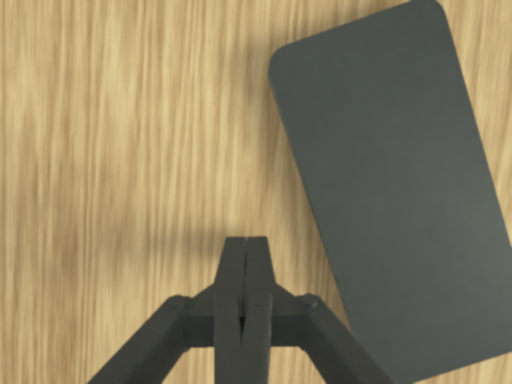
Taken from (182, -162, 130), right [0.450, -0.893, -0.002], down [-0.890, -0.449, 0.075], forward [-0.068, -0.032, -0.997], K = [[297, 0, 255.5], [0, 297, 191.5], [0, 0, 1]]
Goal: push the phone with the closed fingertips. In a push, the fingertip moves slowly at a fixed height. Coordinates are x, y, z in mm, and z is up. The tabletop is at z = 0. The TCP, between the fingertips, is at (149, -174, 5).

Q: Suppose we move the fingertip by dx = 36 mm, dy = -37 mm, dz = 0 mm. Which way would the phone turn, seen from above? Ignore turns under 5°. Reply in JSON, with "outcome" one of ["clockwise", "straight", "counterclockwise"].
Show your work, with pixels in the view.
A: The push goes from (246, 250) to (362, 214).
In the view, it goes mostly right.
The center of mass is at (400, 202).
The push's line passes through the center of mass.
Pushing right, through the center of mass, slides it with almost no turn.
Answer: {"outcome": "straight"}

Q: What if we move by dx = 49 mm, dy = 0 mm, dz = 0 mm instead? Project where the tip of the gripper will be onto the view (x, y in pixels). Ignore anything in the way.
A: (298, 148)

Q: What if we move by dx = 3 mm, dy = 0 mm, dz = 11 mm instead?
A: (249, 250)
